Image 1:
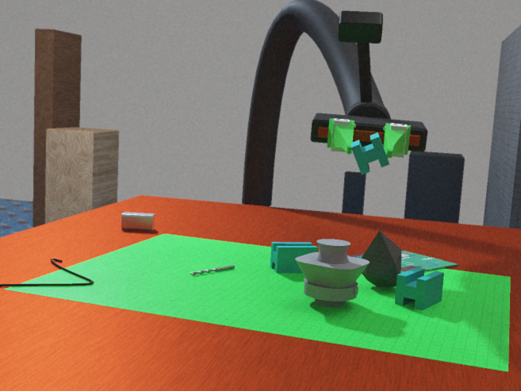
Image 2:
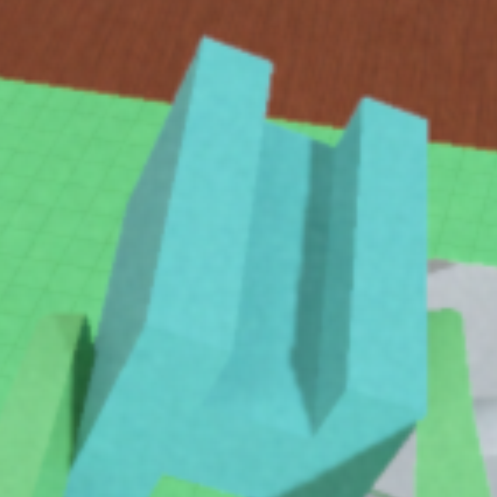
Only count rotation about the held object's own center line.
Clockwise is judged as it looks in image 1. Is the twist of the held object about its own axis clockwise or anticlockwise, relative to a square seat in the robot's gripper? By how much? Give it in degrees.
Anticlockwise, 27 deg
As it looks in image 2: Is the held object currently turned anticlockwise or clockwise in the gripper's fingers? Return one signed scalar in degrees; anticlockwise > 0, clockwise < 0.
-27
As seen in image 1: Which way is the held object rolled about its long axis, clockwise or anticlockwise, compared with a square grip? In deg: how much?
Anticlockwise, 27 deg
